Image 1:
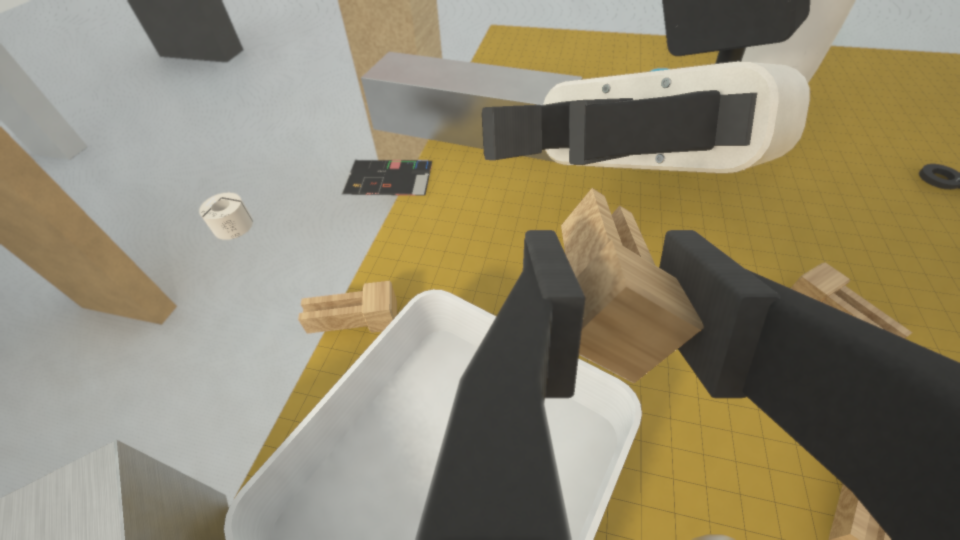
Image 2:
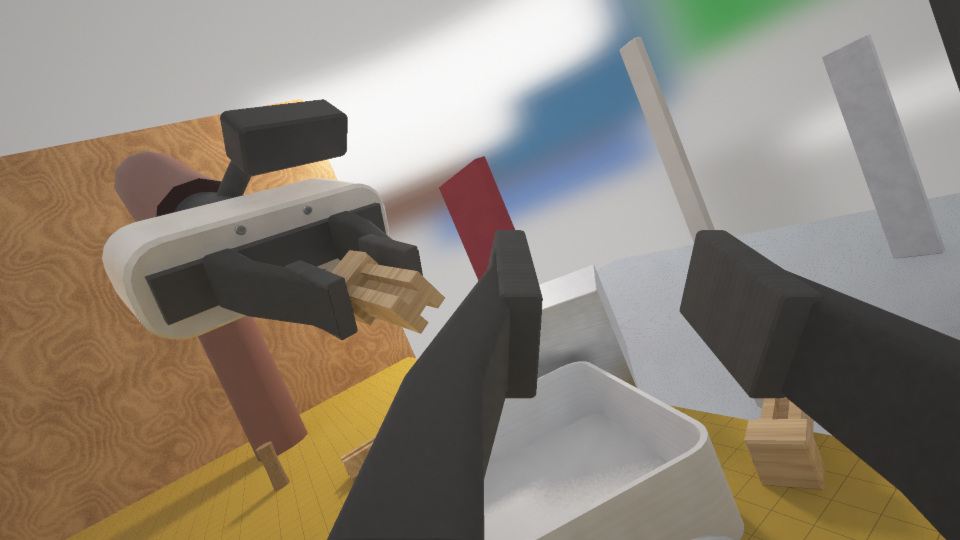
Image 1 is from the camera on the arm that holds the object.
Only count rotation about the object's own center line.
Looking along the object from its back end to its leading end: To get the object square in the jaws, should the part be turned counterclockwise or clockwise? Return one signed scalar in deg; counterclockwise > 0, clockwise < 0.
31
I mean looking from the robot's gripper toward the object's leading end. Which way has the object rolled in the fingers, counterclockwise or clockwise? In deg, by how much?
31 degrees clockwise
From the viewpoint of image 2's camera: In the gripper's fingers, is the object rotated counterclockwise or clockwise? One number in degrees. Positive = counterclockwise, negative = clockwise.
31
